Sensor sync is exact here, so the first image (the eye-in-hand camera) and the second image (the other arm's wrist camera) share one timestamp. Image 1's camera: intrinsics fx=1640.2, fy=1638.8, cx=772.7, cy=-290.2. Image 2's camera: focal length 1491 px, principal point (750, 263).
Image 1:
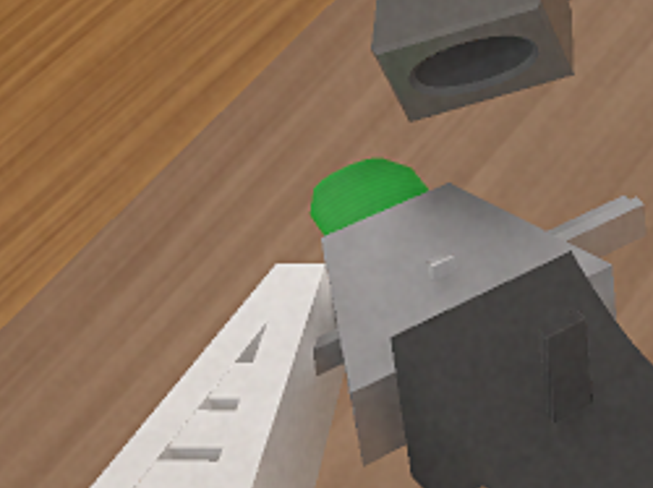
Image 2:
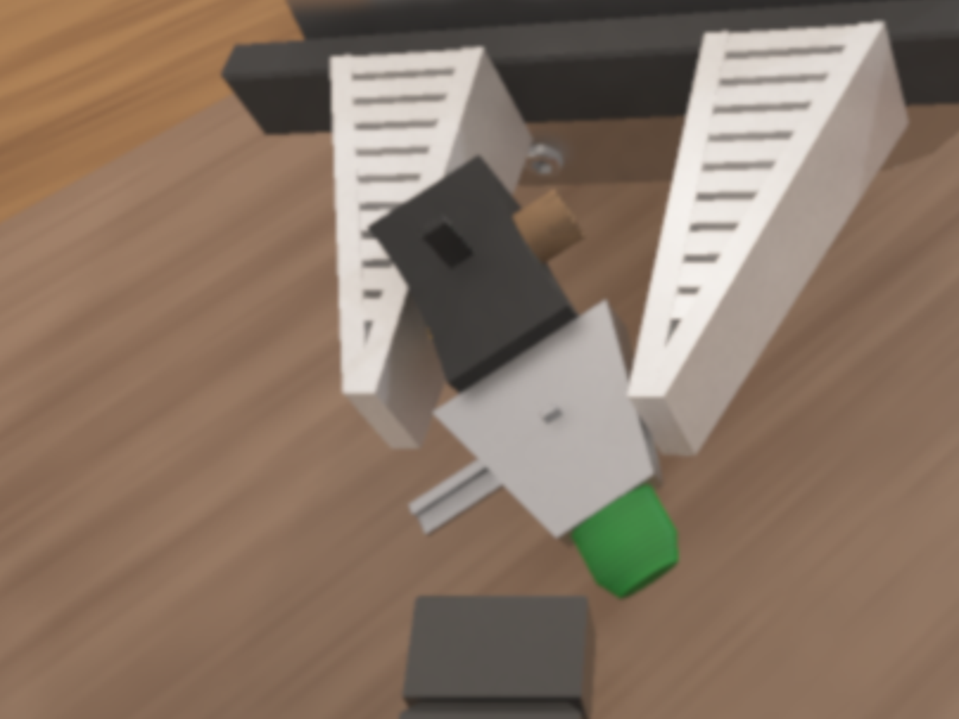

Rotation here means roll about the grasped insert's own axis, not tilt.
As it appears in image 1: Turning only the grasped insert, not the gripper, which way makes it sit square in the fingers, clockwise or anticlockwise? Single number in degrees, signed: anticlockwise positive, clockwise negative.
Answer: -2
